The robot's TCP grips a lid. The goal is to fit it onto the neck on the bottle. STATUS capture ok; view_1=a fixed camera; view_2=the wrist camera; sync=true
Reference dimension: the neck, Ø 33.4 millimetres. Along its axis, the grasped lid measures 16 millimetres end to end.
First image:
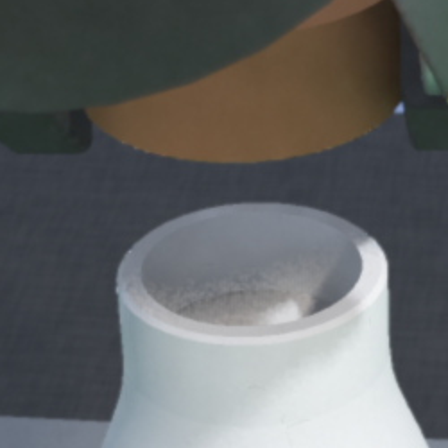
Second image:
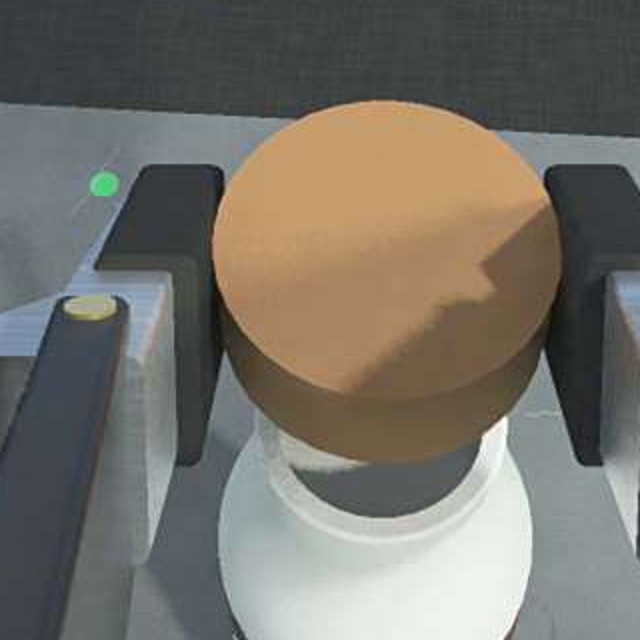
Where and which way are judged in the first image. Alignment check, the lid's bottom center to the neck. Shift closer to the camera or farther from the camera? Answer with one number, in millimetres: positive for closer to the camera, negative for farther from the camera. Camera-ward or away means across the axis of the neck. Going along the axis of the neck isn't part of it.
2.4
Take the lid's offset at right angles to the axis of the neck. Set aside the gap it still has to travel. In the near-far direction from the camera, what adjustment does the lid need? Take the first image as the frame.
Move it nearer the camera.
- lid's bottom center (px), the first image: (243, 87)
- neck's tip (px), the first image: (251, 266)
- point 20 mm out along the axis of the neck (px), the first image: (243, 122)
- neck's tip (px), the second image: (380, 415)
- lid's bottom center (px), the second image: (383, 309)
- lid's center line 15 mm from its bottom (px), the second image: (387, 240)
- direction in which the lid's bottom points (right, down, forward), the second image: [-0.02, 0.66, 0.75]
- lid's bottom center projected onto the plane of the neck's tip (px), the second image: (379, 398)
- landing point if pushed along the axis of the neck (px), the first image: (252, 256)
